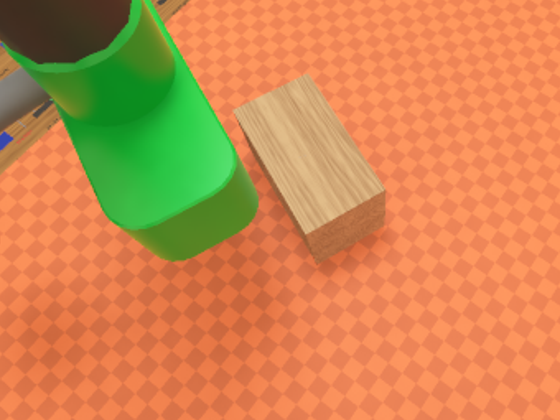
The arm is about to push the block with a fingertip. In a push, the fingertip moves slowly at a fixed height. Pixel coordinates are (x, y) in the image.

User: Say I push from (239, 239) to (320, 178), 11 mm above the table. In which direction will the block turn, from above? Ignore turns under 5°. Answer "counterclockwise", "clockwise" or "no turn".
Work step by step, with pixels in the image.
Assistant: In the image, it goes mostly right.
The center of mass is at (312, 171). Projected to the push's height, it's at (315, 183).
The push's line passes through the center of mass.
Pushing right, through the center of mass, slides it with almost no turn.
Answer: no turn
